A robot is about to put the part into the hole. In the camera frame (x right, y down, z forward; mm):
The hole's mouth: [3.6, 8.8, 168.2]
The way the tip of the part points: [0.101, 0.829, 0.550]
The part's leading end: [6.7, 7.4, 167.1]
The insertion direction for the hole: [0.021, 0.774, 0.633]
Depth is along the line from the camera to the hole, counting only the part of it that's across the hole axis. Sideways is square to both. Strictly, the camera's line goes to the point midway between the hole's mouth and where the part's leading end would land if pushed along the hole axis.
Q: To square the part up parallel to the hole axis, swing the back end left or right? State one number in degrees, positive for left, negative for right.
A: -5
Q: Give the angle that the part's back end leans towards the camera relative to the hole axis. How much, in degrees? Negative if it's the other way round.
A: -6
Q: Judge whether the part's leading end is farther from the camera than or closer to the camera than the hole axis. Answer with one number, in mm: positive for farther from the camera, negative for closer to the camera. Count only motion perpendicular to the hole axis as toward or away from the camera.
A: 0.1
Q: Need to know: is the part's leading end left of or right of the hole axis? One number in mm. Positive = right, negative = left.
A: 3.2
